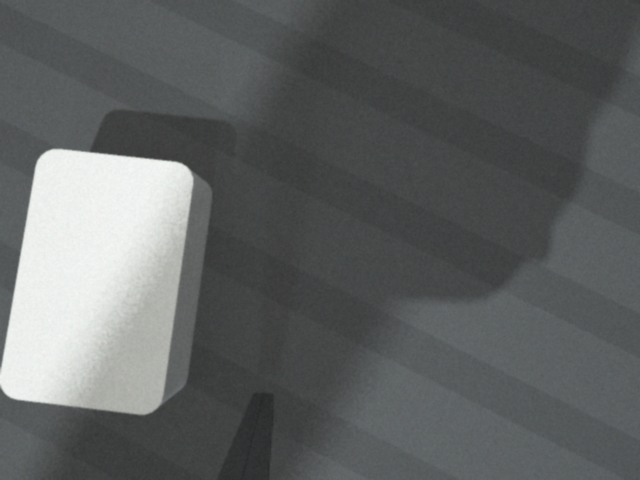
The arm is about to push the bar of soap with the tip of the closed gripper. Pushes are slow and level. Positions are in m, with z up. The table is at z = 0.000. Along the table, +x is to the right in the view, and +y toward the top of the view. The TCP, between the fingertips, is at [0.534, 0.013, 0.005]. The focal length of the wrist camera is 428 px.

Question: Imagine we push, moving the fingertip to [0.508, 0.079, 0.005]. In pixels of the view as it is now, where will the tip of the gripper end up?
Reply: [193, 204]

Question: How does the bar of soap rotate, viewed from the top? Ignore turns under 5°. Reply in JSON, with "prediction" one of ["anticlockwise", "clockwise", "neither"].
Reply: {"prediction": "anticlockwise"}
